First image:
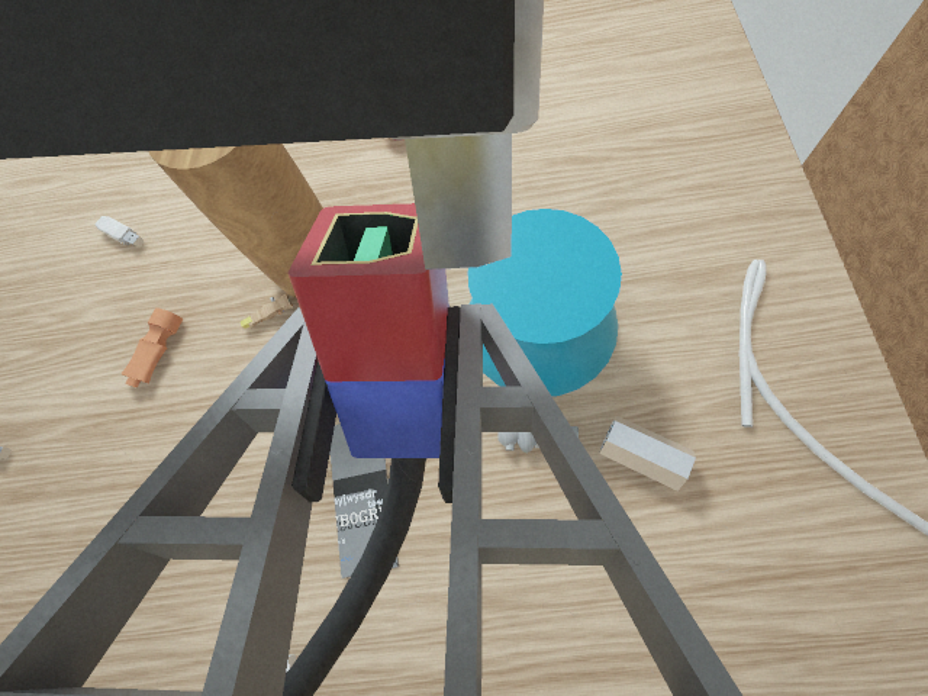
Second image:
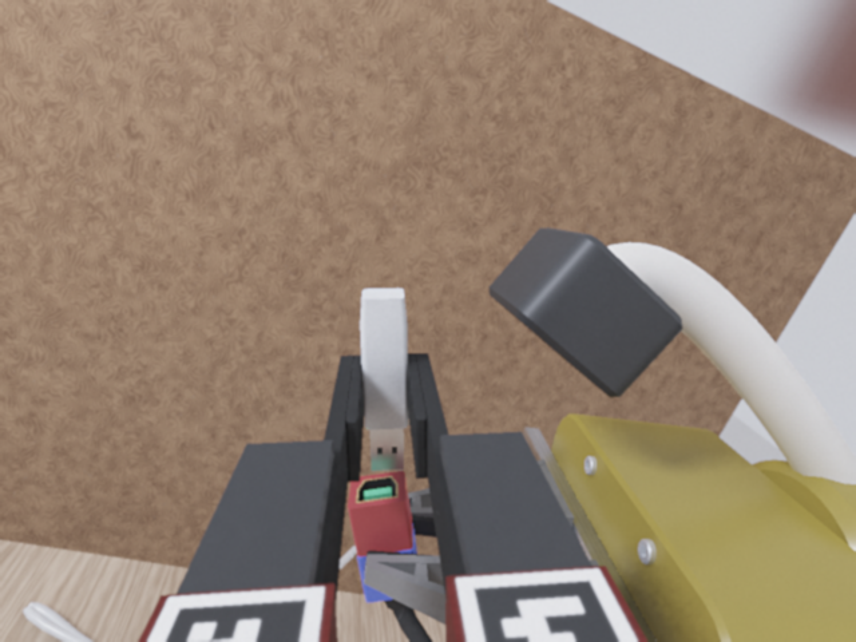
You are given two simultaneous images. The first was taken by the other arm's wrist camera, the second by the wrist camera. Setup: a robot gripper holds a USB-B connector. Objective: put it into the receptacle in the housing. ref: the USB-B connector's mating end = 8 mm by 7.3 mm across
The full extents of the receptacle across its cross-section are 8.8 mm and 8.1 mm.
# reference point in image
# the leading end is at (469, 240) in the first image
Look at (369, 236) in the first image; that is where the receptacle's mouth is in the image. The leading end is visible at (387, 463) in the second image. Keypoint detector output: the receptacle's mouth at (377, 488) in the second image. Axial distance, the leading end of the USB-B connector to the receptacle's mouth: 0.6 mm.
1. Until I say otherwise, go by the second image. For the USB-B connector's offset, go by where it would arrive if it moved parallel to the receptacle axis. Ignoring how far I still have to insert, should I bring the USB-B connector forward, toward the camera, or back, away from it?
I should bring it forward.

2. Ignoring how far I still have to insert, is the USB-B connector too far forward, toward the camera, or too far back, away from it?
It's too far back.

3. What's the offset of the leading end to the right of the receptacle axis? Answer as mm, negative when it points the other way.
3.4

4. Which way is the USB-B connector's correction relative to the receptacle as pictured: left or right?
Left

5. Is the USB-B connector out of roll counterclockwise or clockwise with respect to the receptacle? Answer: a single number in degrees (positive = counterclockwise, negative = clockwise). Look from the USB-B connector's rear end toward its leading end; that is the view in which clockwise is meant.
1

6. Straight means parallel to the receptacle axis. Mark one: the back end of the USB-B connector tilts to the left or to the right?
right

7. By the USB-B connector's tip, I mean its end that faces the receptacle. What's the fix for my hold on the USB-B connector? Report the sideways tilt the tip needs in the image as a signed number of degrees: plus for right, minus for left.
7°
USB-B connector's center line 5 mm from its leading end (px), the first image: (465, 191)
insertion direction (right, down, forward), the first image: [0.06, 0.74, 0.67]
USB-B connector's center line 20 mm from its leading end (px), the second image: (385, 389)
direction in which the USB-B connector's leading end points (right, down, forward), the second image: [0.00, 0.96, 0.28]
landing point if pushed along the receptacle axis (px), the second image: (387, 465)
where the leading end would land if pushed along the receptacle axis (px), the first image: (469, 246)

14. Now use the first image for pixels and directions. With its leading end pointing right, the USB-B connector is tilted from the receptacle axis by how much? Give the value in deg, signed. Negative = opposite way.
1
